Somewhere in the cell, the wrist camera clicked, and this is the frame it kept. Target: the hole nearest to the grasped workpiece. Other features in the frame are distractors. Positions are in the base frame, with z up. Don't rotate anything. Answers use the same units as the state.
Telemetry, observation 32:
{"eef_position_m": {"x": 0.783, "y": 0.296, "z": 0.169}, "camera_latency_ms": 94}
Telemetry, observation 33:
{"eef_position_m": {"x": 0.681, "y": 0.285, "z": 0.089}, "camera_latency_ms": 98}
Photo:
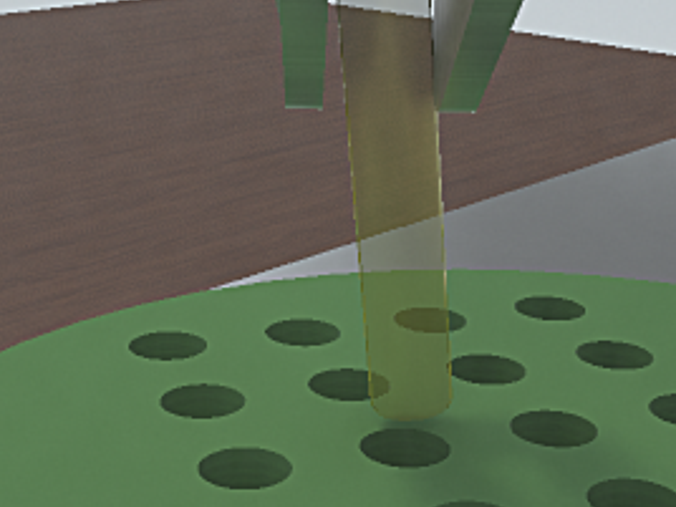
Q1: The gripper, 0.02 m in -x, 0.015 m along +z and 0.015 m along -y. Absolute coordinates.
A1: {"x": 0.661, "y": 0.270, "z": 0.104}
